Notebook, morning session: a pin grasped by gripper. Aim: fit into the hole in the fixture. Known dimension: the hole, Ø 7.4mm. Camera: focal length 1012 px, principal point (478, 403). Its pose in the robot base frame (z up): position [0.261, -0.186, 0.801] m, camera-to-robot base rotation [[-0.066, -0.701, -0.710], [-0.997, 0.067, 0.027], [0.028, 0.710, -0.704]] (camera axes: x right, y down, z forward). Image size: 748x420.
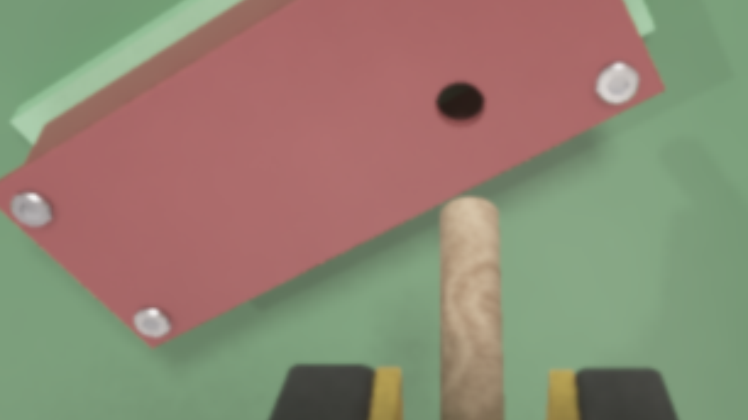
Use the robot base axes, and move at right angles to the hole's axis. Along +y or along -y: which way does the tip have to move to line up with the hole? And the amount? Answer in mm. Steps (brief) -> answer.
Move right ≈ -0.7 mm, along [-0.05, -1.00, 0.00]
Move farther from the camera ≈ 3.4 mm, along [-1.00, 0.05, 0.00]
y: -0.7 × -1.0 + 3.4 × 0.05 = 0.9 mm
Final answer: +y, 0.9 mm
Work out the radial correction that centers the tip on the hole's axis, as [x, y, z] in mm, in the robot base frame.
[-3.4, 0.9, 0.0]
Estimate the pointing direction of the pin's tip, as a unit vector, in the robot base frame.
[0.33, -0.03, -0.94]
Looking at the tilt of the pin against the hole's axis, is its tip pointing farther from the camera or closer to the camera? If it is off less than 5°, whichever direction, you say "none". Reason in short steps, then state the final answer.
If it were straight, the pin would be seen about 35° from end-on
It's seen about 54° from end-on
Its tail end leans 54 - 35 = 19° farther from the camera, so its tip points closer to the camera
Final answer: Closer
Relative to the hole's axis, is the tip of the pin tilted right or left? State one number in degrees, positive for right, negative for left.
1
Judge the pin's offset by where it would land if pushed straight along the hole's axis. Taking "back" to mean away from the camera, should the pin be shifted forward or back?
back
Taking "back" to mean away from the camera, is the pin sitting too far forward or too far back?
too far forward
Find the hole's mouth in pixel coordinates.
(460, 105)
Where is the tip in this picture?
(469, 212)
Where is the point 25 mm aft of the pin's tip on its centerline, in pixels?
(472, 396)
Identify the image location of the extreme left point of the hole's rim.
(435, 105)
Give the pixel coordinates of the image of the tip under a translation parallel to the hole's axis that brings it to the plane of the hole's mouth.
(464, 83)
